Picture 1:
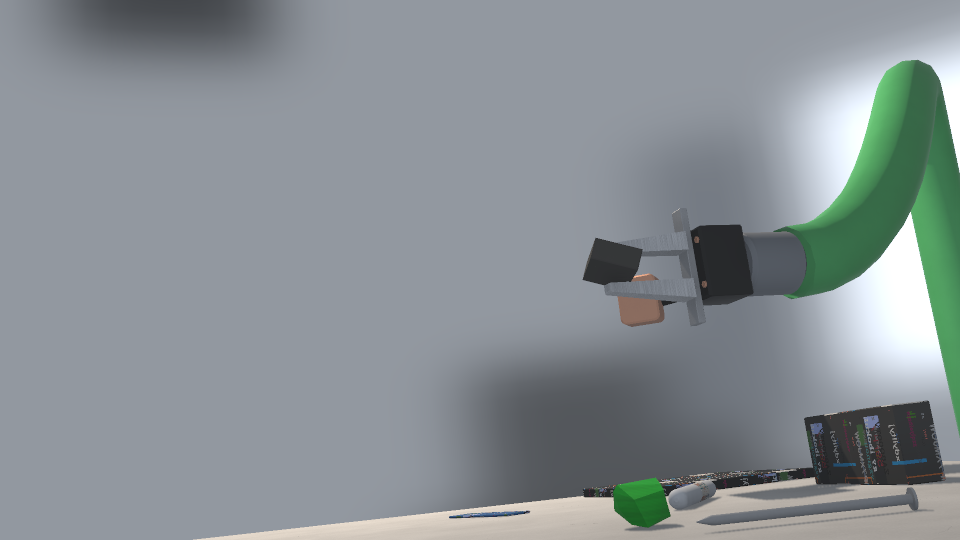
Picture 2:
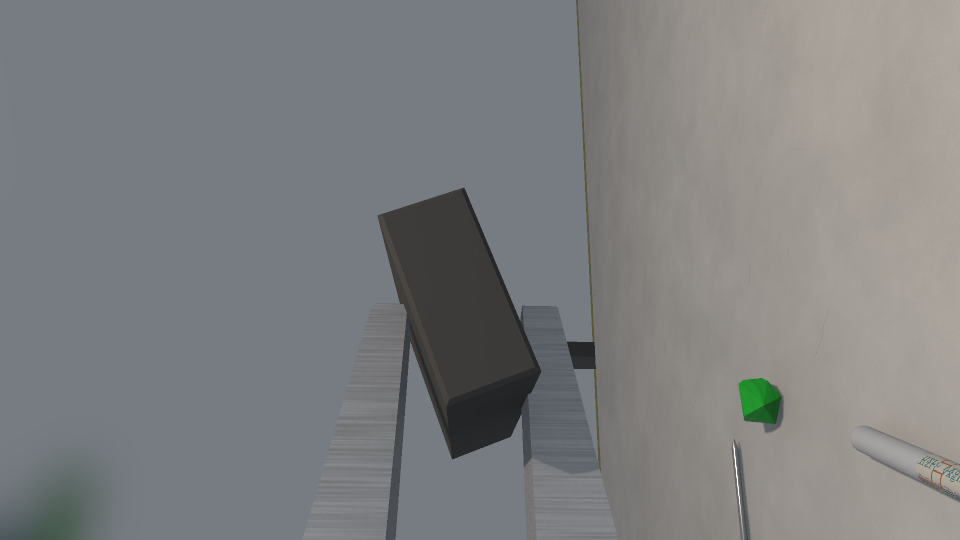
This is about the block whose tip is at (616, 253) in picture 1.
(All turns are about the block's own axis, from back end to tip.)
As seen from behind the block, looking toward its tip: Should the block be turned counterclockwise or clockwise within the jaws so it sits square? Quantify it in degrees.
21° clockwise

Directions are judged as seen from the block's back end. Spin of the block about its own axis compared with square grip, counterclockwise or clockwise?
counterclockwise

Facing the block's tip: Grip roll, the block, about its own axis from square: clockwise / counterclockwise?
clockwise
